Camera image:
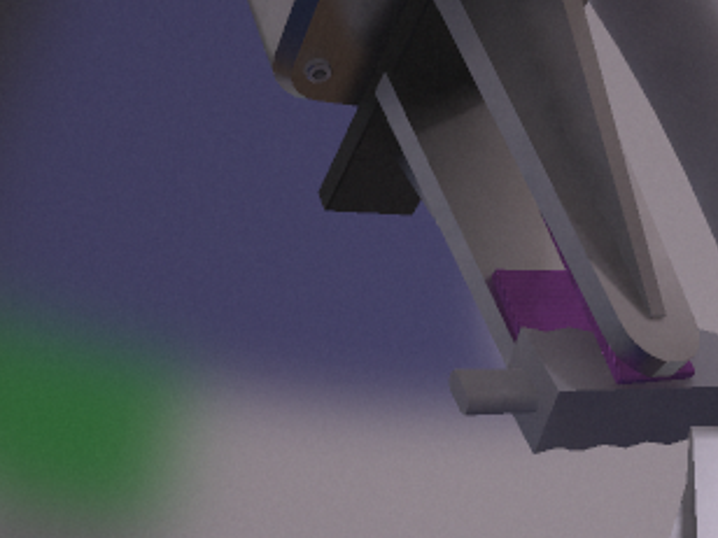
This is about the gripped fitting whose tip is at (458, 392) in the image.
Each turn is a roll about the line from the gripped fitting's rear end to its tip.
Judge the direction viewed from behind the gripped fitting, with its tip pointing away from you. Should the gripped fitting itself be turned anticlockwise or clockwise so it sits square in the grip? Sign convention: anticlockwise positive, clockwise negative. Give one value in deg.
+17.7
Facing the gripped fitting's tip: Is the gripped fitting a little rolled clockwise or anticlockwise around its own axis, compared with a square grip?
Anticlockwise
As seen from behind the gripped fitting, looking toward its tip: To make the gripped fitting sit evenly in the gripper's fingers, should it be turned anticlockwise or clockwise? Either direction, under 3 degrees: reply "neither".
Anticlockwise
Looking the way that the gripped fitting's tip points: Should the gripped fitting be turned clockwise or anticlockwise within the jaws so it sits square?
Anticlockwise
